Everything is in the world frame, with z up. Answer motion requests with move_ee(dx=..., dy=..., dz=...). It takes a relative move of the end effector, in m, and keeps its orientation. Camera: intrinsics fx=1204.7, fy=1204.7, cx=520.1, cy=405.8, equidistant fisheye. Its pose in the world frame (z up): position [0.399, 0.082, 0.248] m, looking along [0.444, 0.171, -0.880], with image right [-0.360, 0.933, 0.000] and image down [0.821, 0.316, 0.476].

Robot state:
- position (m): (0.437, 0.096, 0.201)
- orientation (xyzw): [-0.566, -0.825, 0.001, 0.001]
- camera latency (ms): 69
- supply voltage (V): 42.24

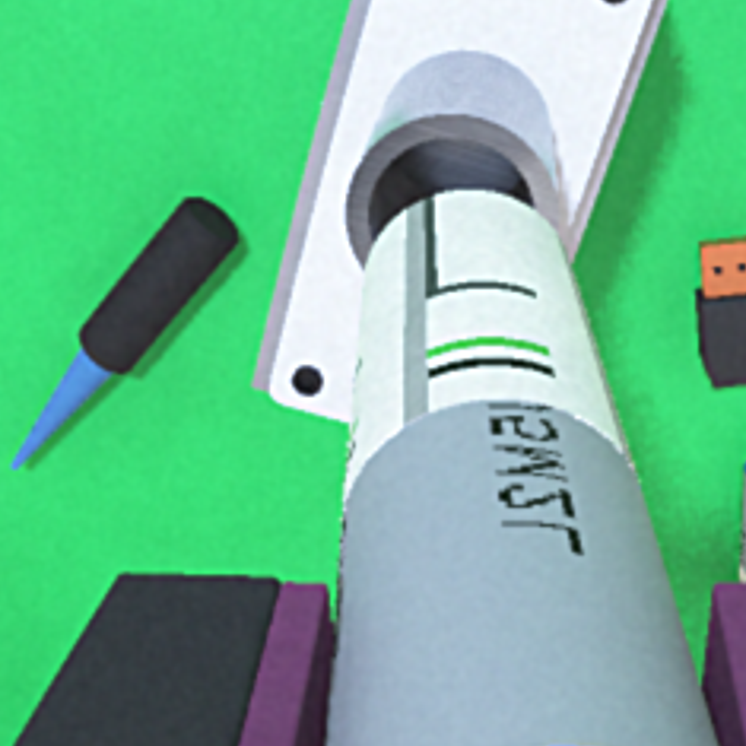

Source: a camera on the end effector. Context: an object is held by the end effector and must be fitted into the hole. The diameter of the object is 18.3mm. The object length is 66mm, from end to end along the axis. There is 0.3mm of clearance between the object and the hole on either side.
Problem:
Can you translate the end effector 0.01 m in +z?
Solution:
move_ee(dx=0.000, dy=0.000, dz=0.010)
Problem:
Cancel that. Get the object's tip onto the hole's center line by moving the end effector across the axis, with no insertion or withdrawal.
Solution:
move_ee(dx=0.005, dy=-0.001, dz=0.000)
